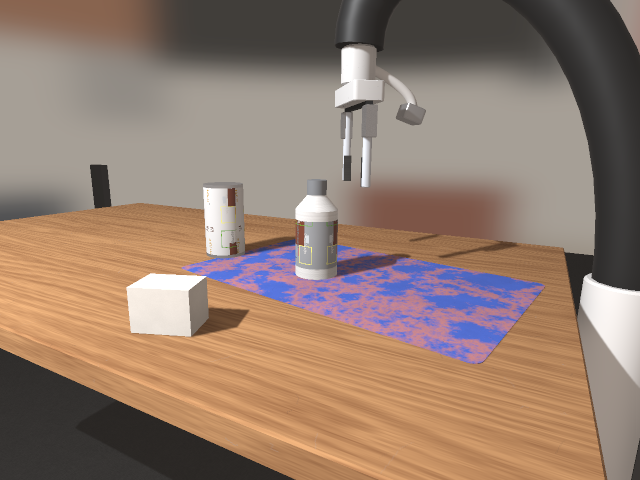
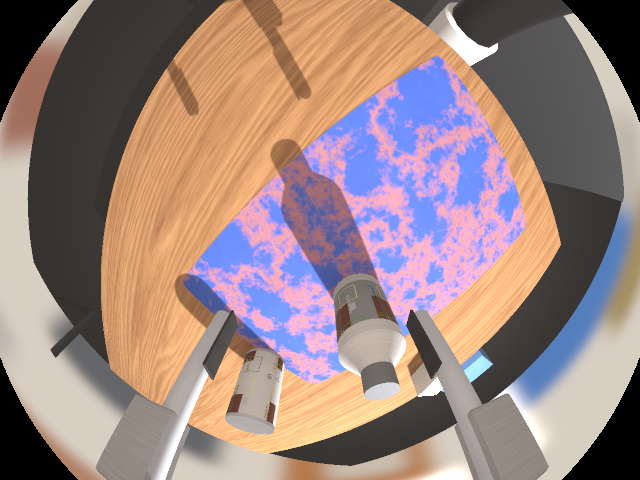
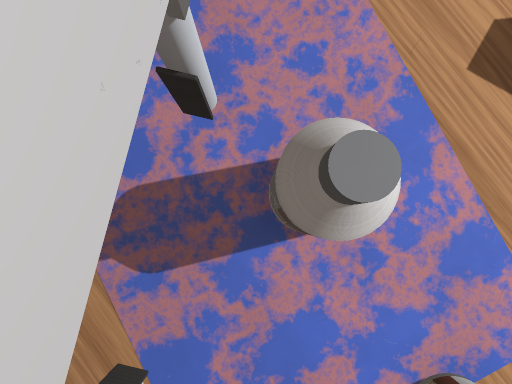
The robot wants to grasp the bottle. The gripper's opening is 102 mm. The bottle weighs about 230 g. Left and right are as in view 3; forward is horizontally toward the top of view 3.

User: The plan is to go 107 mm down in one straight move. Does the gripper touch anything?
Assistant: No.
